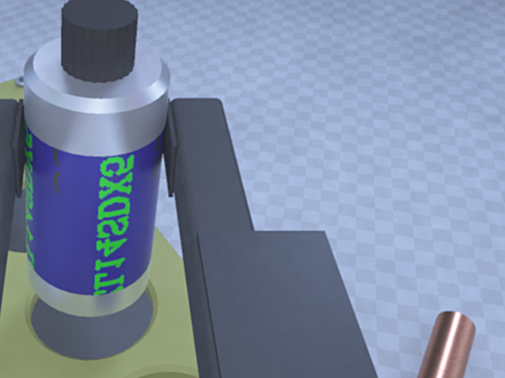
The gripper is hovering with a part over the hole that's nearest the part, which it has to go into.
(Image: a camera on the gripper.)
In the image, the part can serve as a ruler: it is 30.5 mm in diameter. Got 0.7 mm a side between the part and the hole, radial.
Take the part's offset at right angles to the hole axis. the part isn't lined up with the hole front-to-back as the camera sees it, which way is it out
back, away from the camera
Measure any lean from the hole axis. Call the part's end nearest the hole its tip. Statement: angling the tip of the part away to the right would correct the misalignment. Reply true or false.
true
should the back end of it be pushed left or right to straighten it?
left
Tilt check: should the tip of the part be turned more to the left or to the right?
right
